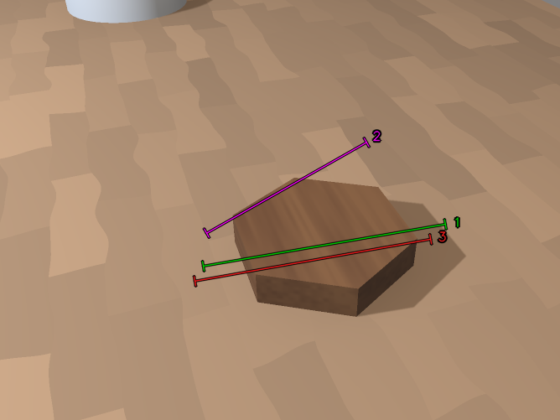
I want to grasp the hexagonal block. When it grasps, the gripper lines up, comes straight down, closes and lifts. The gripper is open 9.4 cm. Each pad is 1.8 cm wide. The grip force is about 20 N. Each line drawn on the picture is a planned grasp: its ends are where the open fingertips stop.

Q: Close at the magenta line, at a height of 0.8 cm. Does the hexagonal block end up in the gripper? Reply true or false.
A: false
